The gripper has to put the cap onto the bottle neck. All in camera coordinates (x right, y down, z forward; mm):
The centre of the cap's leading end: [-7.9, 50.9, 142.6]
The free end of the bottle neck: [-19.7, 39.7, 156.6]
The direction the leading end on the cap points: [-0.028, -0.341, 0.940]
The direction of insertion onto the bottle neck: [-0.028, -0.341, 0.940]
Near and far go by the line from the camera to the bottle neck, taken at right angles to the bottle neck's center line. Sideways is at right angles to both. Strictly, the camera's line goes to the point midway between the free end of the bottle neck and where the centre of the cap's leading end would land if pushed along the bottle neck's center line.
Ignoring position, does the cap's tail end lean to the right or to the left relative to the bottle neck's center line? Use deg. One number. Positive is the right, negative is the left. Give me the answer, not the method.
0
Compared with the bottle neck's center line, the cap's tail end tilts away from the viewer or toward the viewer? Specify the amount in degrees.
0°
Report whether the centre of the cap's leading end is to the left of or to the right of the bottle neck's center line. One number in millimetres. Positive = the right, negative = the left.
12
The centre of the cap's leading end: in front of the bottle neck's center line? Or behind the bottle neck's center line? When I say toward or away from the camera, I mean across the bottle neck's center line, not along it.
behind
